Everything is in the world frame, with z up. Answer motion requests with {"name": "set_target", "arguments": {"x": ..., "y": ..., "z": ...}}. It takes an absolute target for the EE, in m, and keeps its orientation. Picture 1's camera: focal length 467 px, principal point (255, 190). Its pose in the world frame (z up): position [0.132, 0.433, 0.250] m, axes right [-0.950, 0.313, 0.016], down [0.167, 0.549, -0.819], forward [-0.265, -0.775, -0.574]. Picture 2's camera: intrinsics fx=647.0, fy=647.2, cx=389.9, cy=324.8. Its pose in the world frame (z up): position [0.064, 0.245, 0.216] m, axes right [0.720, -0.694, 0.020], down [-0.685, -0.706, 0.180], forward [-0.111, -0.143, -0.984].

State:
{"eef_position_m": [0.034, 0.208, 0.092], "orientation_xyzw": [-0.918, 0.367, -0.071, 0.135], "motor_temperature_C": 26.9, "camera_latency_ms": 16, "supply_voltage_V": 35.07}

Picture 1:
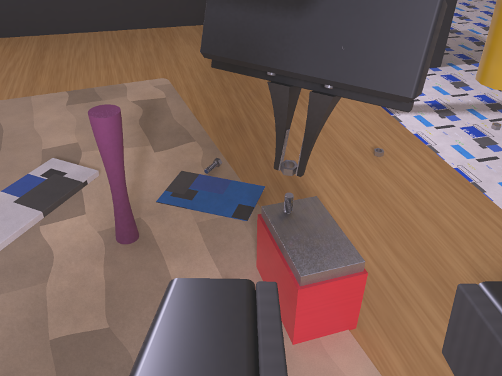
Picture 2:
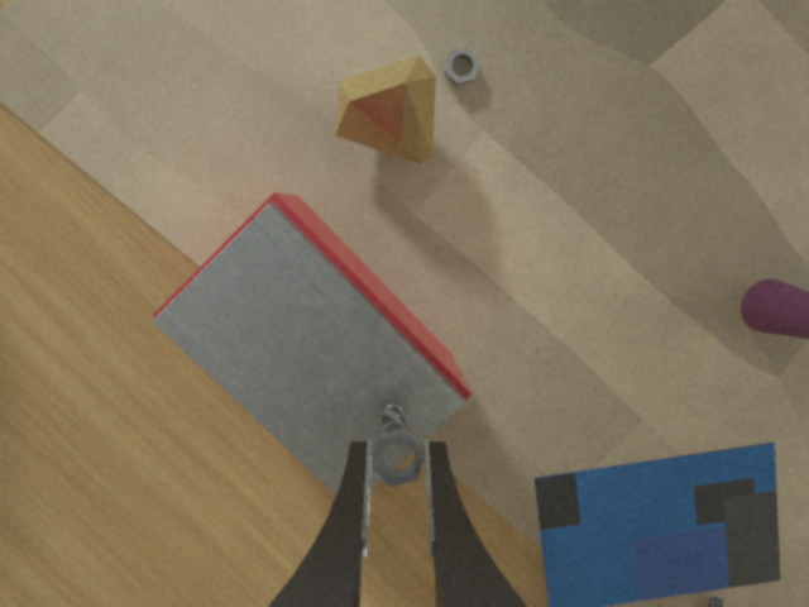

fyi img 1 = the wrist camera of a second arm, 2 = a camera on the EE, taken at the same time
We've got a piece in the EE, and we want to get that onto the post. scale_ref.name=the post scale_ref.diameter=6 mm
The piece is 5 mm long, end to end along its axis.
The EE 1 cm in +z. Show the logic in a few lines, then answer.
Now at [0.034, 0.208, 0.092]
Move by [0.000, 0.000, 0.010]
x: 0.034 + 0.000 = 0.034
y: 0.208 + 0.000 = 0.208
z: 0.092 + 0.010 = 0.102
So: {"name": "set_target", "arguments": {"x": 0.034, "y": 0.208, "z": 0.102}}
